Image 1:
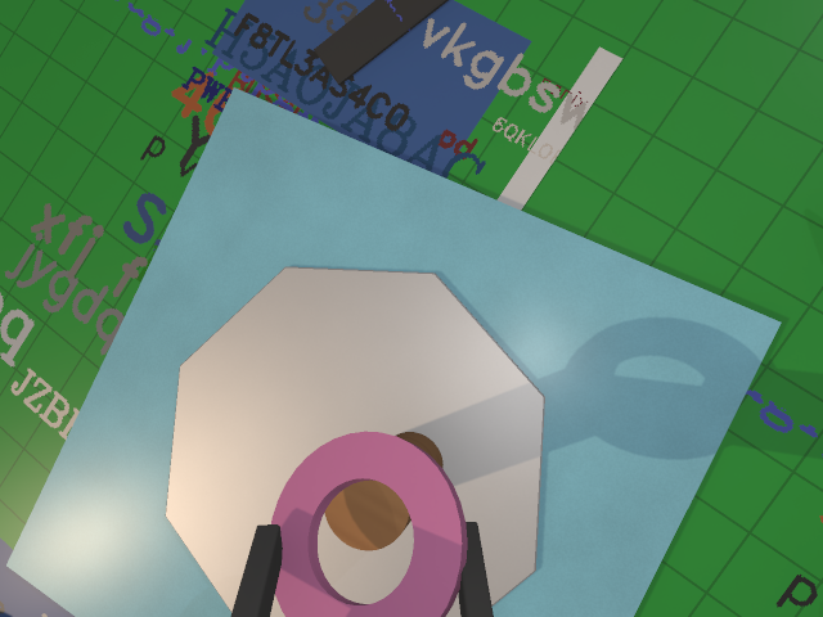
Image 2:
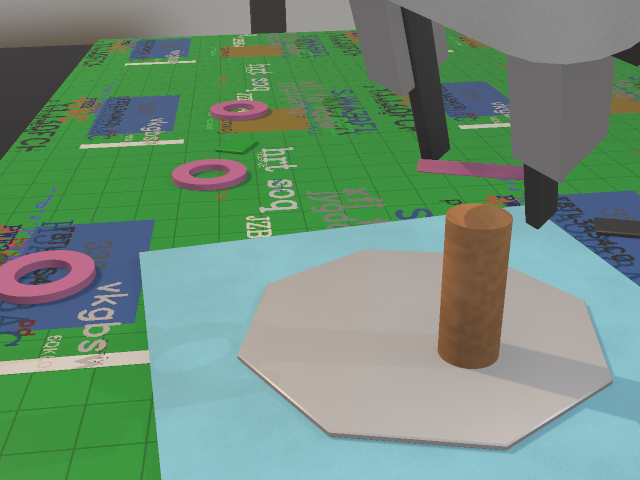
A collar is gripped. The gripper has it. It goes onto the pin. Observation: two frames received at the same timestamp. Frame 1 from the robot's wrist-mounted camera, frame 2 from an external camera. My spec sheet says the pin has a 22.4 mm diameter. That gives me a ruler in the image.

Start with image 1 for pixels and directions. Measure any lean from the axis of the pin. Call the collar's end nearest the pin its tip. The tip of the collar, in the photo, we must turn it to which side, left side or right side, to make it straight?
left
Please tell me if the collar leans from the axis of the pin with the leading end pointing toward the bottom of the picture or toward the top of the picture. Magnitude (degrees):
16° down
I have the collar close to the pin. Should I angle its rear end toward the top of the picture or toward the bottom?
Bottom
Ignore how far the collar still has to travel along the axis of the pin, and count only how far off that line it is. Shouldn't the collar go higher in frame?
Yes
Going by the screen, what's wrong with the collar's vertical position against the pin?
It's low
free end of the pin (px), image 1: (365, 504)
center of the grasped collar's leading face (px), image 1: (367, 539)
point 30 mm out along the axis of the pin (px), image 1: (324, 541)
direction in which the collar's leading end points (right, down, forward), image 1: [0.38, 0.35, 0.85]
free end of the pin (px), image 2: (479, 216)
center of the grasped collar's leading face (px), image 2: (488, 177)
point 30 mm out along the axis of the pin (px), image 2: (486, 130)
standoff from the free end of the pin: 16.3 mm
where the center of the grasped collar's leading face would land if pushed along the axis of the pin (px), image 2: (484, 223)
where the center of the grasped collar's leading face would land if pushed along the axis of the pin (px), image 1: (385, 520)
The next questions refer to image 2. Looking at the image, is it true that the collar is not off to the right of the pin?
No
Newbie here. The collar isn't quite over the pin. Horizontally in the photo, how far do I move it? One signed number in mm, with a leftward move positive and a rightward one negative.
+2.1 mm
